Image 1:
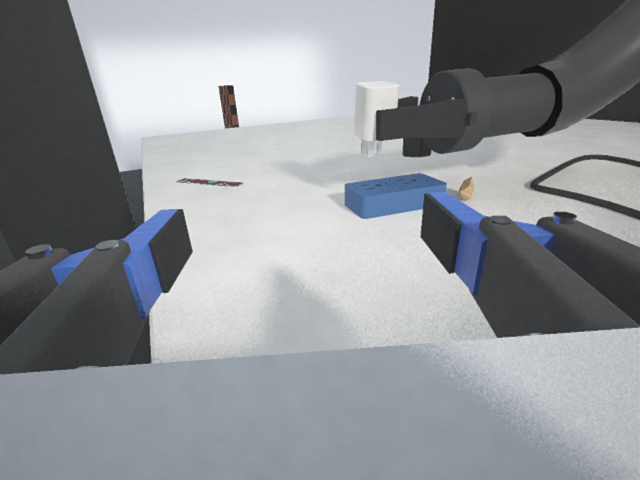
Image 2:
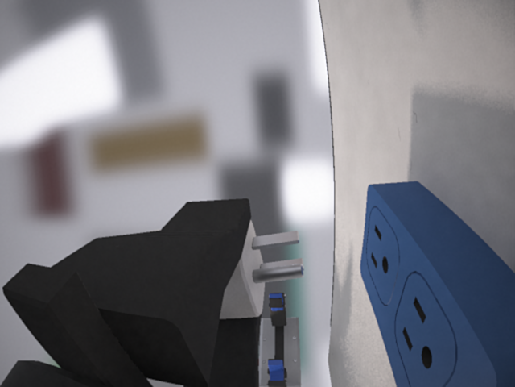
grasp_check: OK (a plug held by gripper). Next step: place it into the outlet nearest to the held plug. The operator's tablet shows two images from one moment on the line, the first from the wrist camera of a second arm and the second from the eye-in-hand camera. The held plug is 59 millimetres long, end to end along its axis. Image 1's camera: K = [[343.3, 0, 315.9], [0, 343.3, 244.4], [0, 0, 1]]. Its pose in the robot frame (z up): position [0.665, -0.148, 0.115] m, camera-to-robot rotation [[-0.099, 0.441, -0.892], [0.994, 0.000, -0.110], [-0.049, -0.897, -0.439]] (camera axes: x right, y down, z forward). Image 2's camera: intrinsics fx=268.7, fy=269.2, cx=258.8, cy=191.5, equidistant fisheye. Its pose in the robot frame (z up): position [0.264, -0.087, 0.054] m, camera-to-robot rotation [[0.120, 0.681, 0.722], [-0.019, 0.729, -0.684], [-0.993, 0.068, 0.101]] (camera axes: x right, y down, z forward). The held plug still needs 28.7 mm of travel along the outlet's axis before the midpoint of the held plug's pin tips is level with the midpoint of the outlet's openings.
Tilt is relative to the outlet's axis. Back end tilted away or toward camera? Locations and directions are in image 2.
away
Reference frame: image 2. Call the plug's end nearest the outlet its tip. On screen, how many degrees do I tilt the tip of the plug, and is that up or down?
5°, down
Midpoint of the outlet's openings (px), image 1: [372, 186]
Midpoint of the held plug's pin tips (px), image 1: [372, 155]
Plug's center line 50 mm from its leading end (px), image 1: [376, 95]
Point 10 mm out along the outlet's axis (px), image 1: [372, 175]
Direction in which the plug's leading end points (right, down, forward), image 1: [0.02, 0.84, 0.54]
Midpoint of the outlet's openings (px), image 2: [380, 254]
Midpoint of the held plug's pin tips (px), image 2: [302, 259]
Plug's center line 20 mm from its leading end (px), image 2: [246, 266]
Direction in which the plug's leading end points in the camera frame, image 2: [0.97, -0.17, -0.15]
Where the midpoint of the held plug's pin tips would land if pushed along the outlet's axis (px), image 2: [380, 252]
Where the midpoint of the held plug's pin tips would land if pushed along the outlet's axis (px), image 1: [371, 185]
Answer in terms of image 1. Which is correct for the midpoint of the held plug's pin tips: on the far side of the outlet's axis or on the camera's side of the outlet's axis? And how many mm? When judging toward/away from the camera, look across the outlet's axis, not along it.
Far side, 1 mm
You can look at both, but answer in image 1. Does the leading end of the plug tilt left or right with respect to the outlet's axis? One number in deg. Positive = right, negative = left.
-2
